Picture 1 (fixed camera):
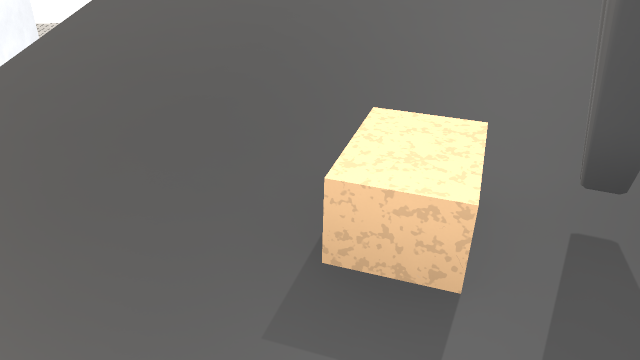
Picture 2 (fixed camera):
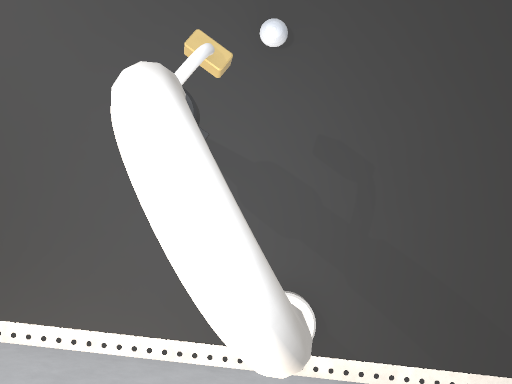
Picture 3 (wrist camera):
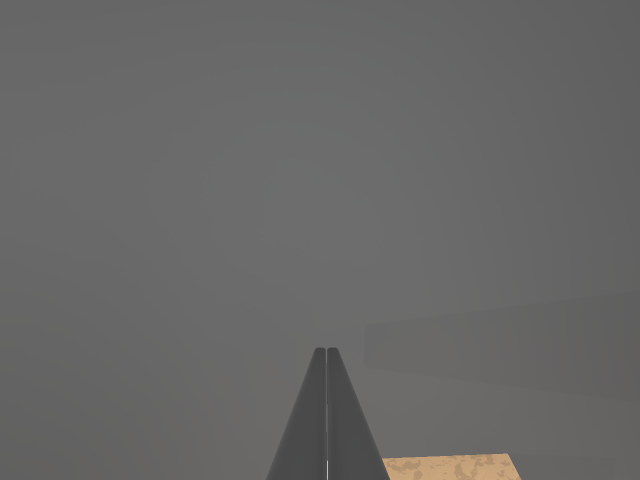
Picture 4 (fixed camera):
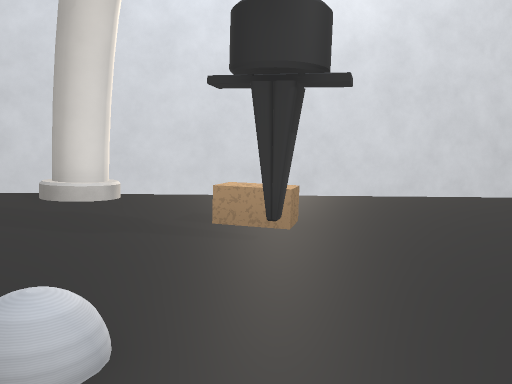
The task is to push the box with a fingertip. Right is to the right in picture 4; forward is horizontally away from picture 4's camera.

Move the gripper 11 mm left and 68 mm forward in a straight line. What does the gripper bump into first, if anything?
The box
